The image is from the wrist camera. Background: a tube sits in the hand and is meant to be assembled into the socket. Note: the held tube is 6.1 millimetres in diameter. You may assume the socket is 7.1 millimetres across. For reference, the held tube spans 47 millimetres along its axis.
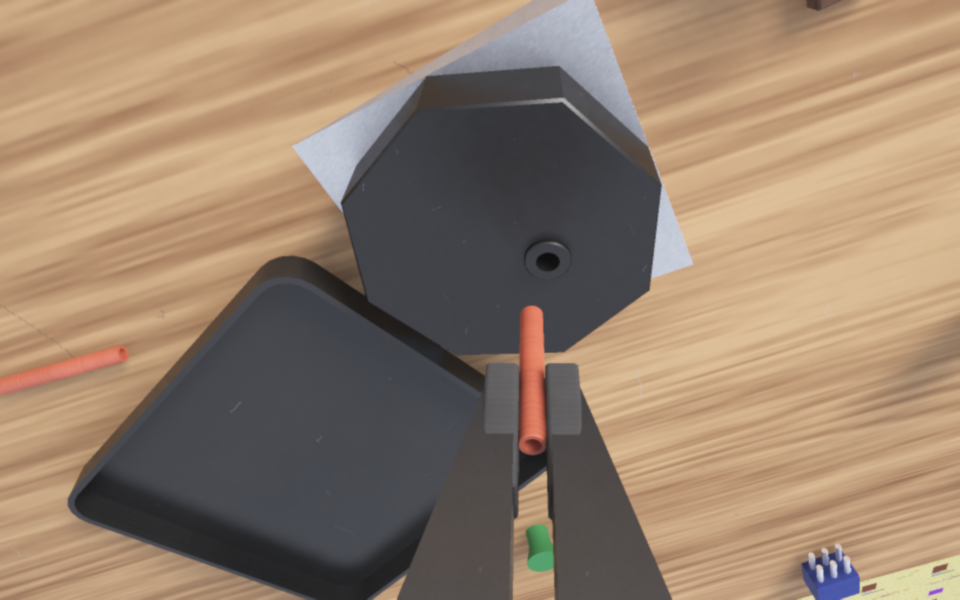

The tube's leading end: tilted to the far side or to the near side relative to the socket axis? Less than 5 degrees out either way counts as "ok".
Far side

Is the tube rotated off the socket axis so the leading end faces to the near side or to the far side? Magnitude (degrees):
Far side, 6.1 degrees

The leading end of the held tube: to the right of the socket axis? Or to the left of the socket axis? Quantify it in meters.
Left, 0.0053 m

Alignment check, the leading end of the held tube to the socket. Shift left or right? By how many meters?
Right, 0.0053 m

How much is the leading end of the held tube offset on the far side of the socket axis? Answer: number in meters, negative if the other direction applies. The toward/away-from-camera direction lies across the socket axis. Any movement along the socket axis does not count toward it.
0.0023

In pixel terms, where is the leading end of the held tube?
(531, 315)

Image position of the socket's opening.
(547, 262)

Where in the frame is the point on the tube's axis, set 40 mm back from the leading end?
(532, 421)

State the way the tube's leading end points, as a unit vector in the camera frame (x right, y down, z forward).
[0.08, -0.56, 0.83]

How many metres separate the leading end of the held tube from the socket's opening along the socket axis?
0.0207 m

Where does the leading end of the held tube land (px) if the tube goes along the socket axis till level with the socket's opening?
(530, 269)
